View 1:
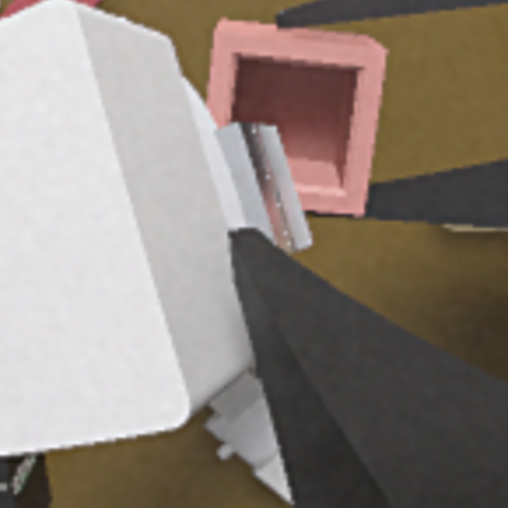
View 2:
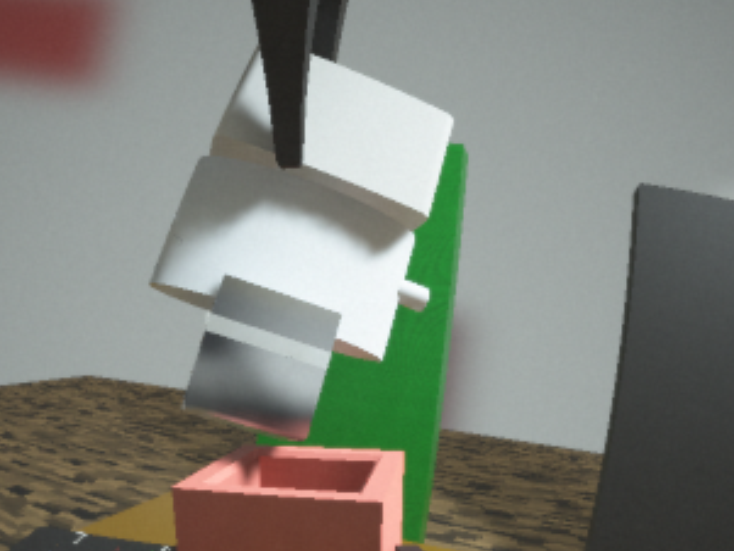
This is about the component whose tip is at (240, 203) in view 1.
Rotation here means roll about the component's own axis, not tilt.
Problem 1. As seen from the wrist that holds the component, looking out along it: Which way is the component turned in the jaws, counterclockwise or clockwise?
counterclockwise
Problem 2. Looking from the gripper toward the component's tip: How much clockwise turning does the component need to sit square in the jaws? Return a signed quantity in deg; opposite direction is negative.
15
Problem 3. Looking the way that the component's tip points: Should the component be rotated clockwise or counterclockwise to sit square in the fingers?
clockwise
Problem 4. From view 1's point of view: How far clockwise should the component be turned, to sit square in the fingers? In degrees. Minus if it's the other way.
15
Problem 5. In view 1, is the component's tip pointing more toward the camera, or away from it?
away
